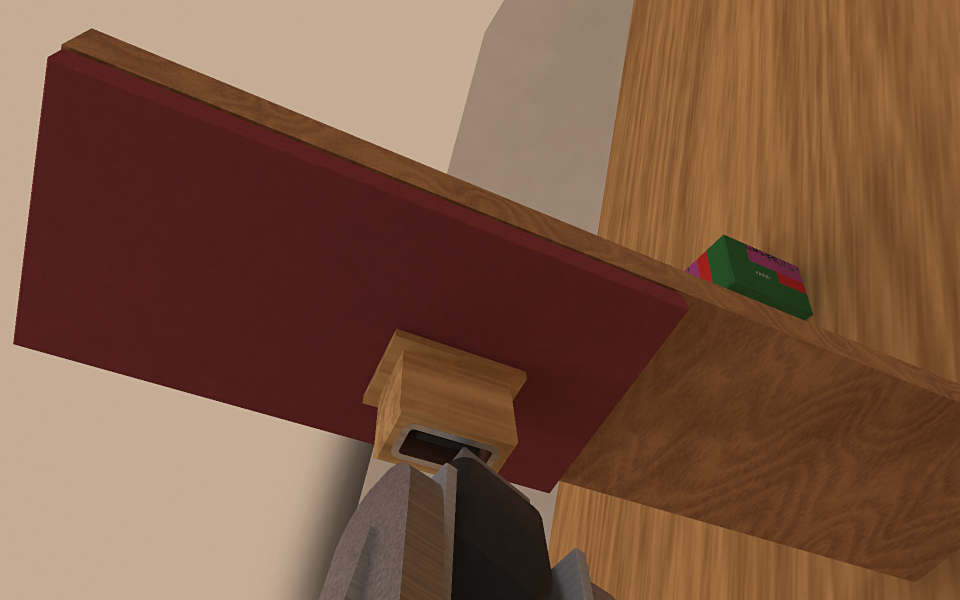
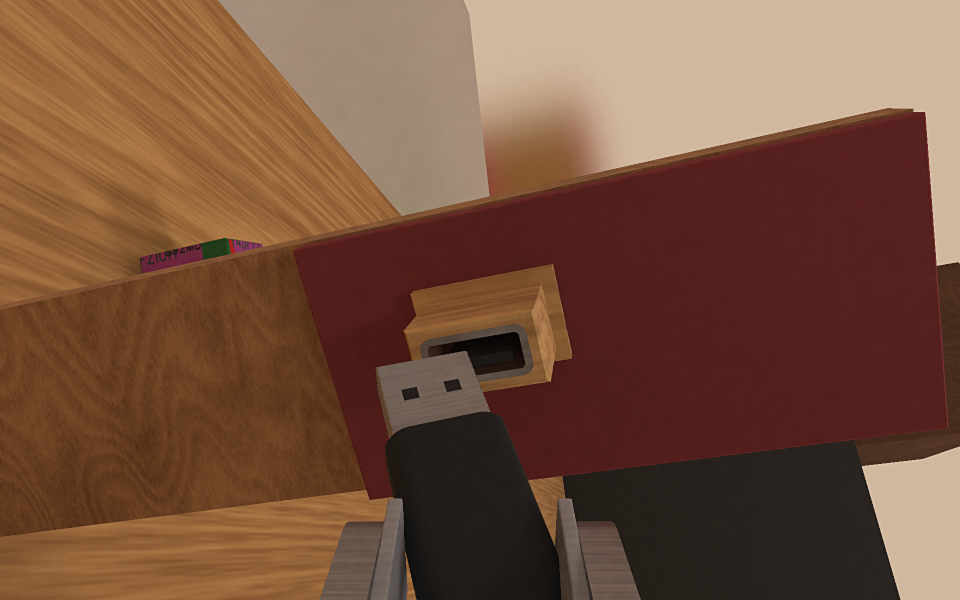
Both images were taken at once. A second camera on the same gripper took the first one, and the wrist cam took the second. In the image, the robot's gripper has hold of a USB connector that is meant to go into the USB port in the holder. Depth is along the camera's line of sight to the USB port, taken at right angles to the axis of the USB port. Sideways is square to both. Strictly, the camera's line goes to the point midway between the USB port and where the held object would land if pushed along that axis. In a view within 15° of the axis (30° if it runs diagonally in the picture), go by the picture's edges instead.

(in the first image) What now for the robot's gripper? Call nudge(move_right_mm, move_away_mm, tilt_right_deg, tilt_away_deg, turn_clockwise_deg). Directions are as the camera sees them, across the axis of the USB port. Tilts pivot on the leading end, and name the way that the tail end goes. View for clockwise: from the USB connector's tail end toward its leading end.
nudge(-5.7, -3.5, 4, 35, -14)
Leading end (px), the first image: [487, 484]
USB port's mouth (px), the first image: [445, 452]
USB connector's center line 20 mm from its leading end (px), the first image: [482, 531]
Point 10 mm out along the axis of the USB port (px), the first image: [446, 509]
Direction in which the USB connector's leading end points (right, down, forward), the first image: [0.04, 0.01, 1.00]
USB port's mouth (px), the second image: [476, 356]
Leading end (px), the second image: [422, 369]
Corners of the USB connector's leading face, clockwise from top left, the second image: [374, 366], [466, 349], [466, 373], [377, 390]
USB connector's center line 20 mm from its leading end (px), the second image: [462, 498]
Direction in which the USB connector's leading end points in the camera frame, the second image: [-0.28, -0.62, 0.73]
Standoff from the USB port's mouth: 3.3 mm
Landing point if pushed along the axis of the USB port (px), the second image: [427, 360]
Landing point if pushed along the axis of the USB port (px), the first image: [485, 467]
